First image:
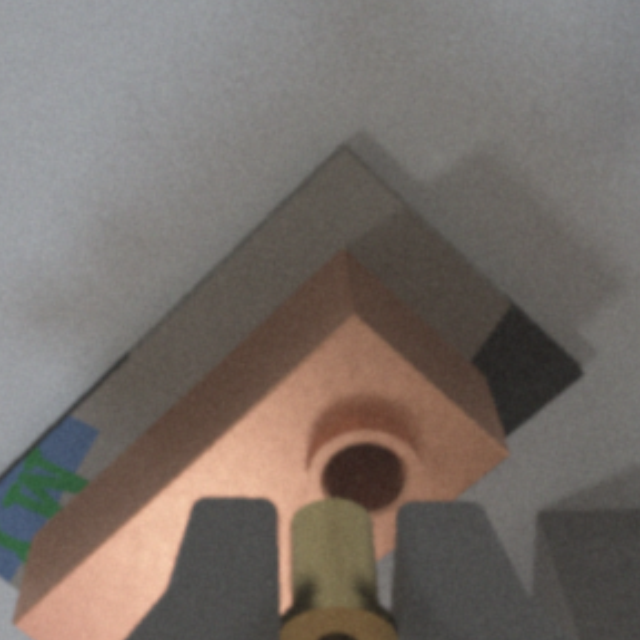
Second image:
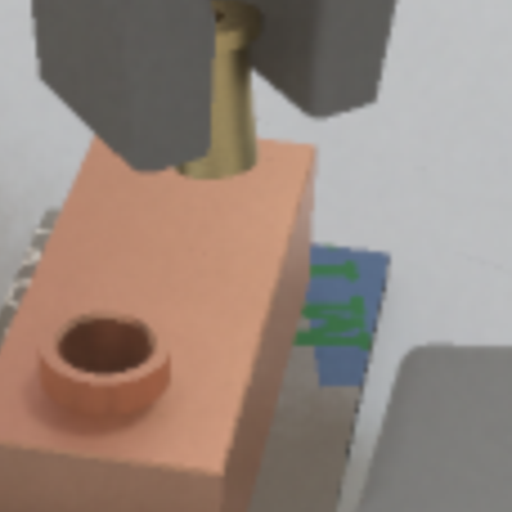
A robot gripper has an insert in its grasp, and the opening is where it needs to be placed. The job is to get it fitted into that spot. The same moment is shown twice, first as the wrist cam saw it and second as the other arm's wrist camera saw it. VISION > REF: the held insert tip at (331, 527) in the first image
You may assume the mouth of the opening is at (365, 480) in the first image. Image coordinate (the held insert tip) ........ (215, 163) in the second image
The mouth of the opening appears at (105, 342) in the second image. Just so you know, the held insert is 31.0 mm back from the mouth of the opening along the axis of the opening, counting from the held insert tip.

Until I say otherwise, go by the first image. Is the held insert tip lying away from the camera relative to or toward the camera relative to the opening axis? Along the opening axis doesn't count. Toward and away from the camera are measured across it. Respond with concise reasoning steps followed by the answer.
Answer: The first image: tip at (331, 527), opening at (365, 480)
The second image: tip at (215, 163), opening at (105, 342)
Let g be the gap along the axis, d the offset away from the first image's camera, and s the offset to the right in the first image
s ≈ -4.9 mm
In the first image it looks 4.9 mm out along the axis: 0.53 g + 0.85 d + 0.02 s = 4.9
In the second image it looks 20.3 mm out along the axis: 0.8 g + 0.47 d - 0.38 s = 20.3
Solving: g = 30.9 mm, d = -13.4 mm
So: toward

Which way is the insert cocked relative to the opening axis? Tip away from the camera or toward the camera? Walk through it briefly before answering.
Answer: If it were straight, the insert would be seen about 34° from end-on
It's seen about 47° from end-on
Its rear end leans 47 - 34 = 13° away from the camera, so its tip points toward the camera
So: toward
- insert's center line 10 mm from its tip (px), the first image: (334, 593)
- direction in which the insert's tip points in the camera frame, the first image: [0.08, -0.63, 0.78]
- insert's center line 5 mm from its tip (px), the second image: (212, 121)
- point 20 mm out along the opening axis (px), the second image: (106, 206)
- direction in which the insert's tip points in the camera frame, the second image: [0.08, 0.94, 0.33]
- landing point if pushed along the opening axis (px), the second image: (207, 380)
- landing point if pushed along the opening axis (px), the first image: (319, 401)
